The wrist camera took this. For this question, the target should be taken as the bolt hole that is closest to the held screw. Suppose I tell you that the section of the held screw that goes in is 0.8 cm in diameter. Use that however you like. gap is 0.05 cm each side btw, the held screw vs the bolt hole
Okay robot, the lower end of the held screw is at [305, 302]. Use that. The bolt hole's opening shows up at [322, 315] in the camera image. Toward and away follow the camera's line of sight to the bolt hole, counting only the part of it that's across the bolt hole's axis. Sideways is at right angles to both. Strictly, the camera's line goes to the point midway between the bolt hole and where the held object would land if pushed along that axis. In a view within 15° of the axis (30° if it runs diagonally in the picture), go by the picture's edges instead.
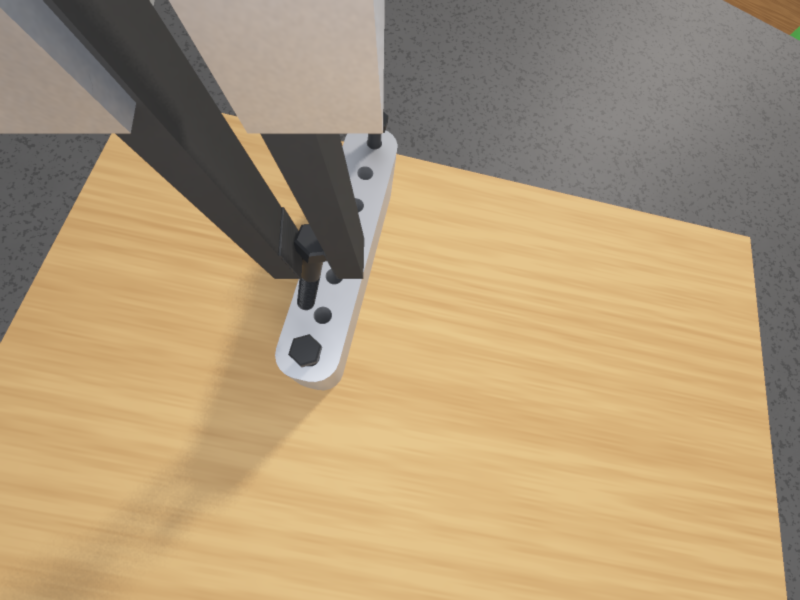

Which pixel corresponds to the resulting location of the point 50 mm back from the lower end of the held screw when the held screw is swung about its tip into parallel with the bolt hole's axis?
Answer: [285, 256]
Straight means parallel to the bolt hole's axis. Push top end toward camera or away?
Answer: toward
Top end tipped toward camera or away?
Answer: away
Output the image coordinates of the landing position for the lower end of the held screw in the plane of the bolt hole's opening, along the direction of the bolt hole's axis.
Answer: [310, 312]
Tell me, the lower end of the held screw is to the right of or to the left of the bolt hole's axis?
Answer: left
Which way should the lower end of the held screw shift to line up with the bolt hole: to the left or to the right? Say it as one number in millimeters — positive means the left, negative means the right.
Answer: -5.2
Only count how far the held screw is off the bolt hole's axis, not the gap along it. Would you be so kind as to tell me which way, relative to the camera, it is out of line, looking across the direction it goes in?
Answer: Away from the camera
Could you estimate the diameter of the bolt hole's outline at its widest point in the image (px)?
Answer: 19 px
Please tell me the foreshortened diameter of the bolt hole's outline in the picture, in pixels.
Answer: 17 px
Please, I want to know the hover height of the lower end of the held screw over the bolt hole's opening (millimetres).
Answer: 15.9 mm
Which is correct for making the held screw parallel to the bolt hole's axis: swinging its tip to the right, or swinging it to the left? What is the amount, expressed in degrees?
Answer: right, 13°
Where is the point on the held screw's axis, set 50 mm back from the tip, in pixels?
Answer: [315, 242]
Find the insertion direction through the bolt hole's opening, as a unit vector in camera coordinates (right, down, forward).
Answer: [-0.11, 0.29, 0.95]
